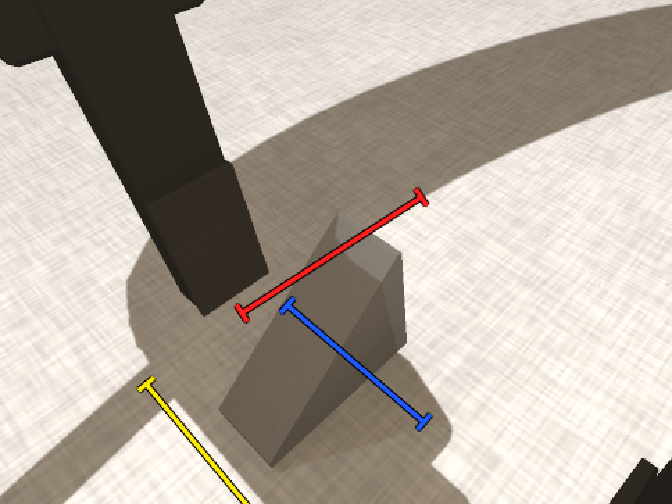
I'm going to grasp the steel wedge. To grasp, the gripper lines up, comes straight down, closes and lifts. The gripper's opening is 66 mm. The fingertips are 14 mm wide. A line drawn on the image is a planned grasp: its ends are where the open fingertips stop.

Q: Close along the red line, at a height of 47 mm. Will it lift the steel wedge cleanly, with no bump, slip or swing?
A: No.
